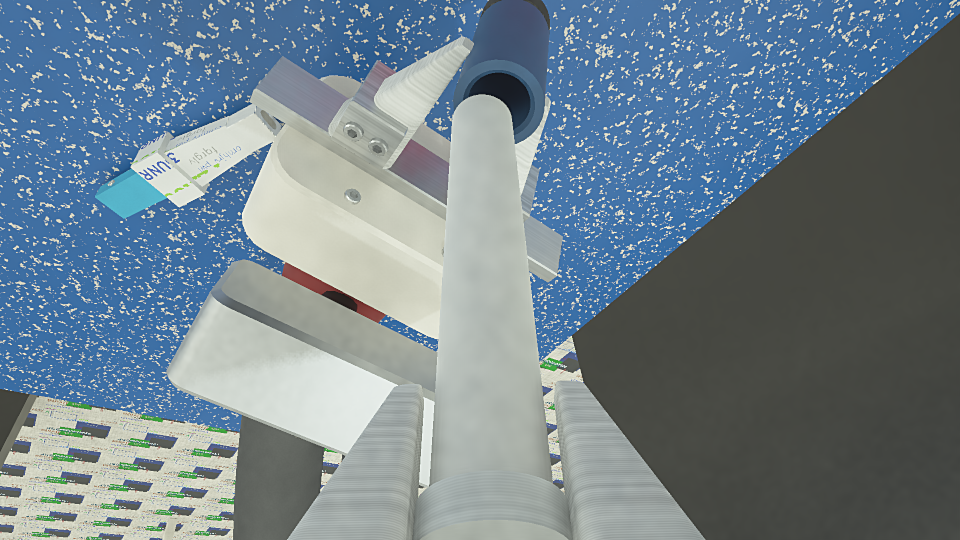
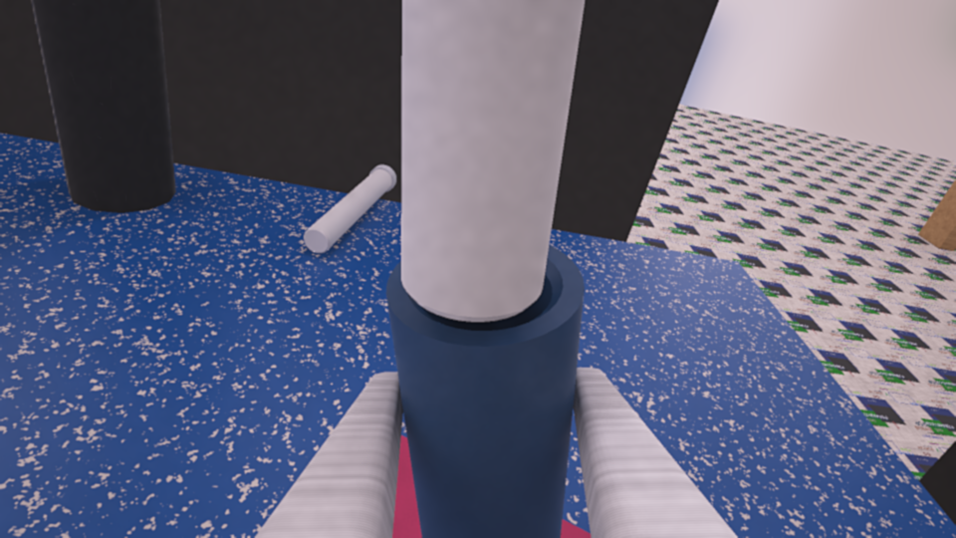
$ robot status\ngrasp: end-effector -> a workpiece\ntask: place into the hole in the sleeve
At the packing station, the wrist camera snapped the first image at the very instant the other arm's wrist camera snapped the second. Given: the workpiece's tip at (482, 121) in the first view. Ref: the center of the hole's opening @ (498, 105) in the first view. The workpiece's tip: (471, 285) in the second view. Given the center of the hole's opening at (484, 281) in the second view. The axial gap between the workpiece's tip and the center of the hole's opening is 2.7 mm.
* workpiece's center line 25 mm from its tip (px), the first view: (483, 176)
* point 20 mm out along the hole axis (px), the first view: (490, 146)
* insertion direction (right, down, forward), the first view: [0.12, -0.66, 0.74]
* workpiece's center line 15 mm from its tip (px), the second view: (482, 144)
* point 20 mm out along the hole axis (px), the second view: (480, 106)
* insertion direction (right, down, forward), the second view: [0.03, 0.83, 0.55]
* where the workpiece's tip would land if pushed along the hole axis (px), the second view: (472, 306)
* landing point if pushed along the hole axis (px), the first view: (483, 116)
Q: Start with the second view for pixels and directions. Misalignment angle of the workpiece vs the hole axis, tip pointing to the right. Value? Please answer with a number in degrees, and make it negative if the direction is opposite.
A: -6
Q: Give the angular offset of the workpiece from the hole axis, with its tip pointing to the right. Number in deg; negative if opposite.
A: -6
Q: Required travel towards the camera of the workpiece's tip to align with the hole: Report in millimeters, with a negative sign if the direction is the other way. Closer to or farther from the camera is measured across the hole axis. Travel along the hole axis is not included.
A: -4.6
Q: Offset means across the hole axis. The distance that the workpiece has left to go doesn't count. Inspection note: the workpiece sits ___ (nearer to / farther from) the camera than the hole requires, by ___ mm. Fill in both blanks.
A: Nearer to, 4.6 mm
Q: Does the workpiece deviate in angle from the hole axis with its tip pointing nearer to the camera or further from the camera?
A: nearer
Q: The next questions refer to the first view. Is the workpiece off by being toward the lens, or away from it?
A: Away from the lens, 3.7 mm.
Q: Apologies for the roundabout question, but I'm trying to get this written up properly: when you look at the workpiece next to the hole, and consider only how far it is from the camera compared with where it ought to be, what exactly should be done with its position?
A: Move it closer to the camera
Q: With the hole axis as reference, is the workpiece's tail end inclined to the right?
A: yes
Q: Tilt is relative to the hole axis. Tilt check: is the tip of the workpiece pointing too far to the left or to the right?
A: left
